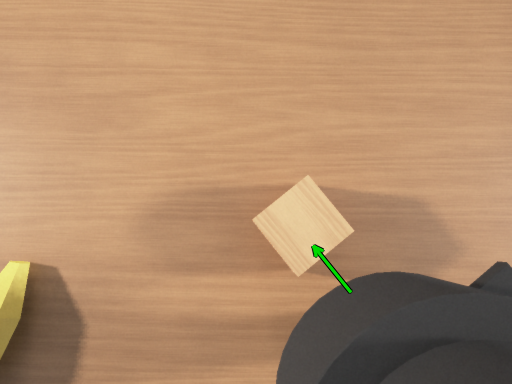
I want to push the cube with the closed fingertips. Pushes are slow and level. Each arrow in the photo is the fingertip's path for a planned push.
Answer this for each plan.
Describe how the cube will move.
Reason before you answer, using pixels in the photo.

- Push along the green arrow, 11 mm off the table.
Center of mass: [299, 225]
Path: [350, 291] to [314, 246]
The line of the push goes through the center of mass.
That leaves almost no lever to turn it.
Answer: It slides along with almost no turn.
